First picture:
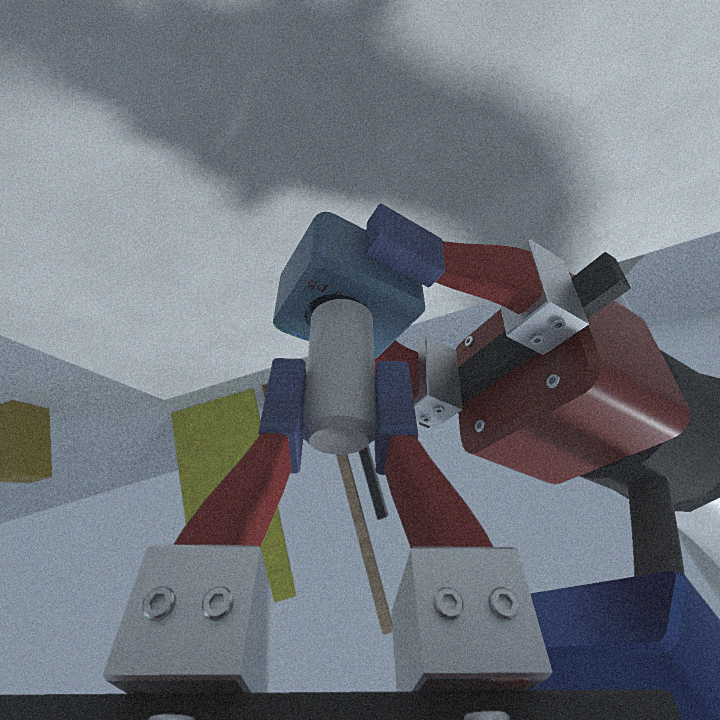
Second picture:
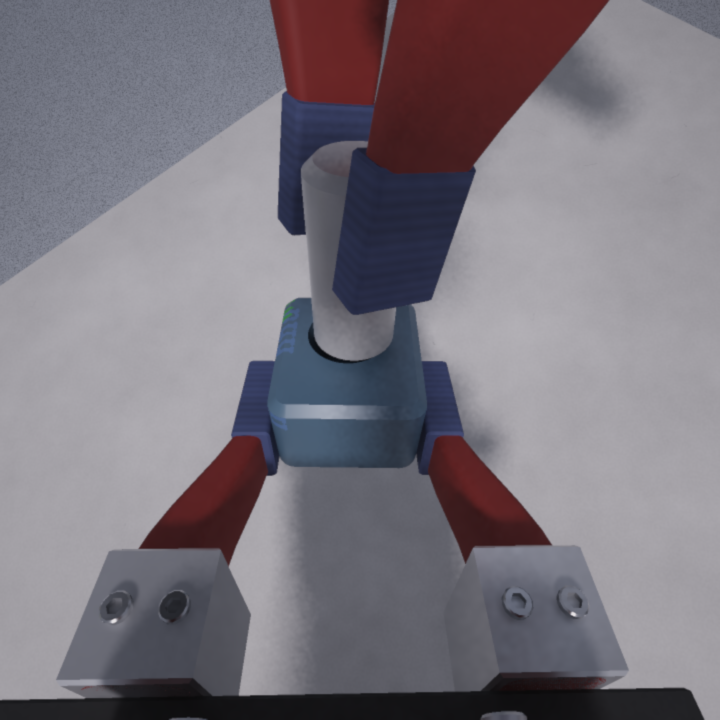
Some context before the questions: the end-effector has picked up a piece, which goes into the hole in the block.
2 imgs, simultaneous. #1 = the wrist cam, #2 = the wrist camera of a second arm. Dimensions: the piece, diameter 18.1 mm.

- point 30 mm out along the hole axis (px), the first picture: x=332, y=403
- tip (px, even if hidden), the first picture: x=342, y=316
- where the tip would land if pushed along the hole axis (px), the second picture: x=353, y=337
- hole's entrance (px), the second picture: x=347, y=333
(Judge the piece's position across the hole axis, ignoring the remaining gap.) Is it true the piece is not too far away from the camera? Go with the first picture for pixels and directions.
Yes
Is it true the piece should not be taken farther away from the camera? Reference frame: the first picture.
No
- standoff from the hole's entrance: 0.1 mm
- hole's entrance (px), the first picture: x=336, y=317
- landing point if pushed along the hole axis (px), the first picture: x=342, y=315
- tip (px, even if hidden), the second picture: x=353, y=337
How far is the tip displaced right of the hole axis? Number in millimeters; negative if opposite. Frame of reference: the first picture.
+1.8
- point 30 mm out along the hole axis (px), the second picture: x=347, y=216
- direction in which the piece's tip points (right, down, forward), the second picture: [-0.02, 0.67, 0.74]
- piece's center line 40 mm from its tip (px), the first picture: x=338, y=438
